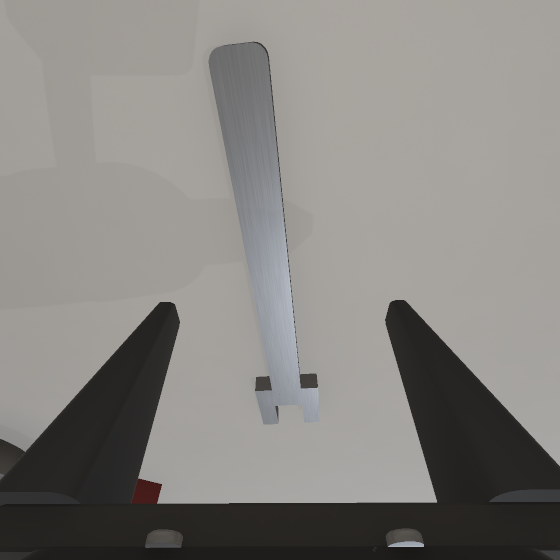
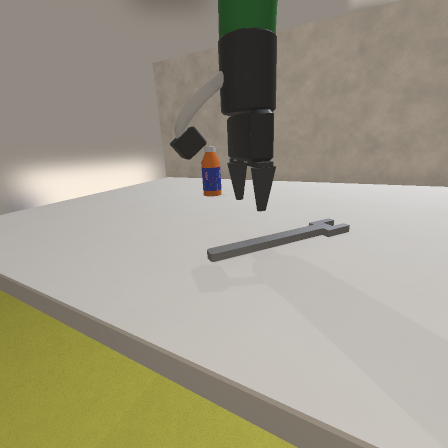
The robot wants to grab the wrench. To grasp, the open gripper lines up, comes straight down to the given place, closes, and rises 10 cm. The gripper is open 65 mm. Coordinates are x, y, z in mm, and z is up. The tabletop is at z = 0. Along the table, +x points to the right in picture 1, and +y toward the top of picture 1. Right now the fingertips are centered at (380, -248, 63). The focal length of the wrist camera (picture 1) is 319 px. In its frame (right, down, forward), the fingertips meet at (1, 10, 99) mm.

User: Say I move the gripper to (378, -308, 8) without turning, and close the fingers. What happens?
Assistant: It's held firmly, and lifts cleanly.

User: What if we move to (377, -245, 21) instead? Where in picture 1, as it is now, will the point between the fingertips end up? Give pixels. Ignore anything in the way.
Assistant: (273, 237)

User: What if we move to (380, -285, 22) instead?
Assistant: (281, 309)

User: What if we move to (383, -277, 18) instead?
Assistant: (287, 291)

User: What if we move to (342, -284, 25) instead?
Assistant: (200, 312)

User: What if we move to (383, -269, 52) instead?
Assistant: (289, 332)

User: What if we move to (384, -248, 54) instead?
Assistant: (292, 294)

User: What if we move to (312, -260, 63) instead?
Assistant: (76, 338)

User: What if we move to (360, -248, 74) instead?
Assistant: (212, 341)
